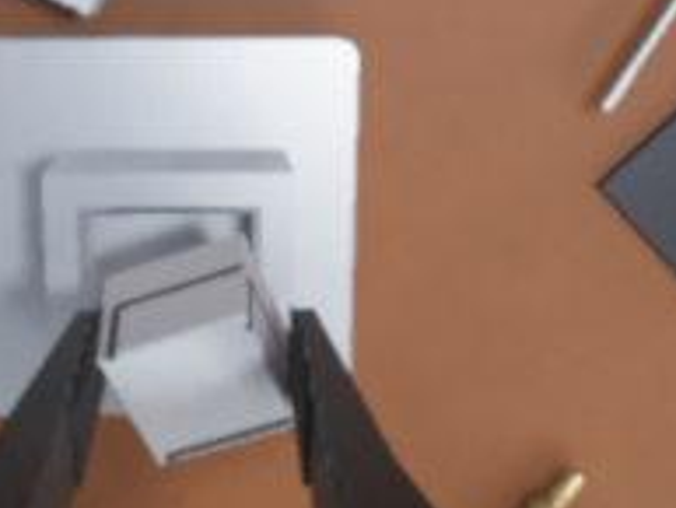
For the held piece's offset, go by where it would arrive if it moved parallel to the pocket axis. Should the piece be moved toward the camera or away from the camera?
away from the camera
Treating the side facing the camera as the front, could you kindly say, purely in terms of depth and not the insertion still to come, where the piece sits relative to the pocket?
In front of it
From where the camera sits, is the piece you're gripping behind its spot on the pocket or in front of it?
In front
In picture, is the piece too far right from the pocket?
Yes
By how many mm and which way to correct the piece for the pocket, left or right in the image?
5.9 mm left
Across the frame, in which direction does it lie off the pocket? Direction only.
right
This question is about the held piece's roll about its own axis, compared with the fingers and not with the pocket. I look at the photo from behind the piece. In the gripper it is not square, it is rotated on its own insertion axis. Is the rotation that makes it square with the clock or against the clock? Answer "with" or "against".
with
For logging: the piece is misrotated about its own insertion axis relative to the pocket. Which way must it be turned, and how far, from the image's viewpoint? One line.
clockwise 22 degrees
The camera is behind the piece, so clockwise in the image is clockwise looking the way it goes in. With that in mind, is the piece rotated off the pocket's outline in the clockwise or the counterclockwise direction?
It's rotated off in the counterclockwise direction.
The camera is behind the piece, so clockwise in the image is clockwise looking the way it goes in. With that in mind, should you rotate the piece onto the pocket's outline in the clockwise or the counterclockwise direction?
Rotate it in the clockwise direction.
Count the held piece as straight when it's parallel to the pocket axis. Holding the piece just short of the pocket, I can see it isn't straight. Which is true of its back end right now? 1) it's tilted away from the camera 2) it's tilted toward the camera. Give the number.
1
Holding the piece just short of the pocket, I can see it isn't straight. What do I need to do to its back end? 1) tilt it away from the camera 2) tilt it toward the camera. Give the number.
2
